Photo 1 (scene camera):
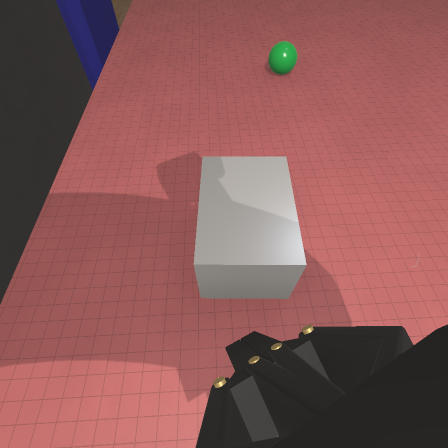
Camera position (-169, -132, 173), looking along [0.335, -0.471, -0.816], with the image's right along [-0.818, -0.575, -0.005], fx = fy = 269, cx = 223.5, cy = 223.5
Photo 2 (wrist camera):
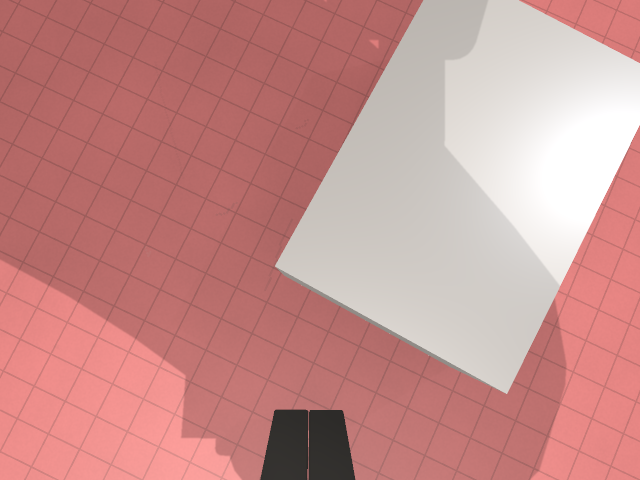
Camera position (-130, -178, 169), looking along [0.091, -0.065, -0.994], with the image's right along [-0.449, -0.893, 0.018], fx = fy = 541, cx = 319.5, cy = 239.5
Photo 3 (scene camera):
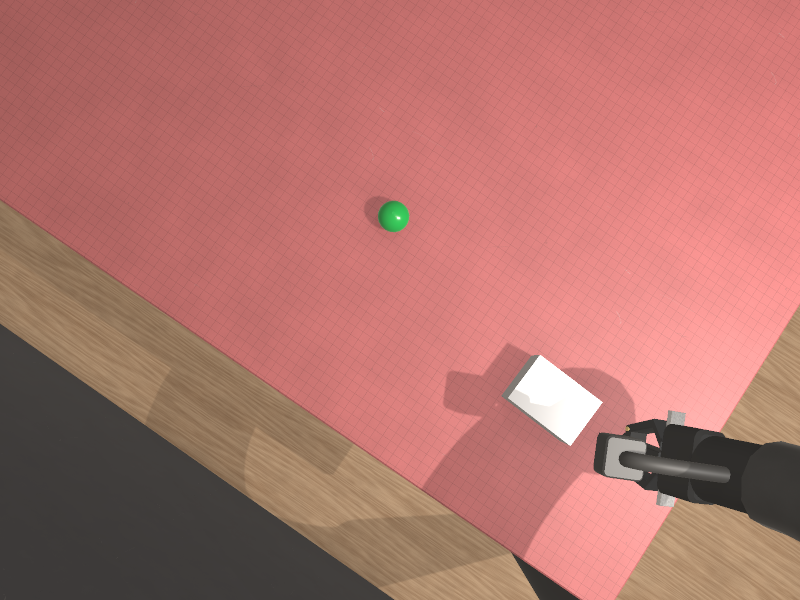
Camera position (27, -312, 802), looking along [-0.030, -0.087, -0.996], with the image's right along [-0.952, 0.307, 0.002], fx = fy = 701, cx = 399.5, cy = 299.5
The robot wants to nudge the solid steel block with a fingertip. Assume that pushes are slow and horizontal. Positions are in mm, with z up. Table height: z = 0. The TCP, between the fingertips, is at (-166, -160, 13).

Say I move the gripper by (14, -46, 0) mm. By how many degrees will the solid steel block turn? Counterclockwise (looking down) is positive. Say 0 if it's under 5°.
15
